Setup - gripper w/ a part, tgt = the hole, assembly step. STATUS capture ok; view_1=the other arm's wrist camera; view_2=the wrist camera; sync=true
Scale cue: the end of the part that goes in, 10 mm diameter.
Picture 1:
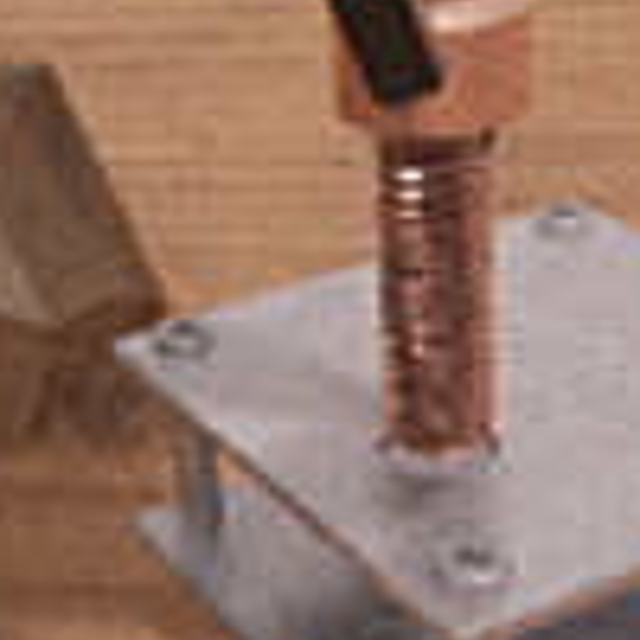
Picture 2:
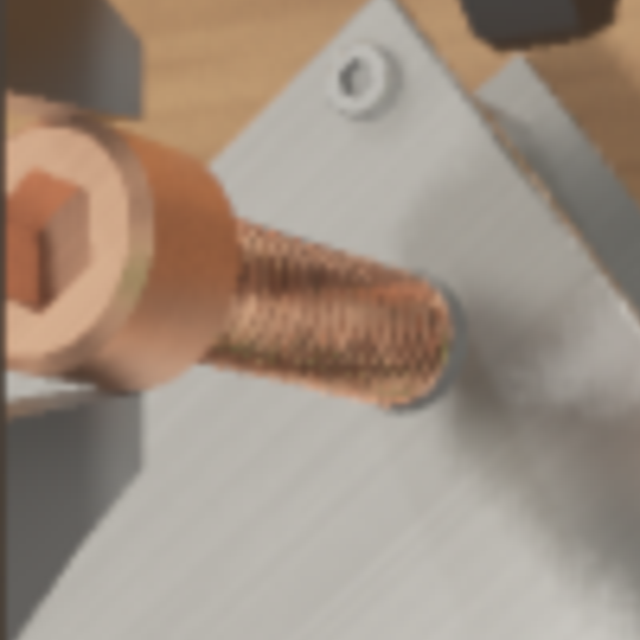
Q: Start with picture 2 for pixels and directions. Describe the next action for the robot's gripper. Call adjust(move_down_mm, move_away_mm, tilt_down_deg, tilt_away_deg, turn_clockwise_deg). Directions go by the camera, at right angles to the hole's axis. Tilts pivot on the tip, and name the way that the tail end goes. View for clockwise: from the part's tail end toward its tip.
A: adjust(0.0, 0.0, 0, 0, 0)
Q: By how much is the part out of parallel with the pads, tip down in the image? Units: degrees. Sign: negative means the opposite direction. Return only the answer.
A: 10
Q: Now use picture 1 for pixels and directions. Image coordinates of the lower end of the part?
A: (438, 432)
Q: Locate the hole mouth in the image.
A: (439, 445)
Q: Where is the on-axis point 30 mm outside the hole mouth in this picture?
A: (432, 121)
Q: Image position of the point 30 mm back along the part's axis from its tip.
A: (432, 106)
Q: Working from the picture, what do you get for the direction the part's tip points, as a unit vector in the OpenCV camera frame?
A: [0.11, 0.89, 0.44]
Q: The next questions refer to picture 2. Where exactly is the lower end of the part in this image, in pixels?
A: (395, 338)
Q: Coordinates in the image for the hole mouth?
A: (405, 342)
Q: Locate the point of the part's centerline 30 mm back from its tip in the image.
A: (139, 269)
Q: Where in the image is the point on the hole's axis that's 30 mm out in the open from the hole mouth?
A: (152, 273)
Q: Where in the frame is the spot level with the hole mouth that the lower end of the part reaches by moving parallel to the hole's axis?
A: (405, 341)
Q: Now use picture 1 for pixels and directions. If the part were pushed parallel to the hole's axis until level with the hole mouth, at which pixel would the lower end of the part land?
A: (439, 445)
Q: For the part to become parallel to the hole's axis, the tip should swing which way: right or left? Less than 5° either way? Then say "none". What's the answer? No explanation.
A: none
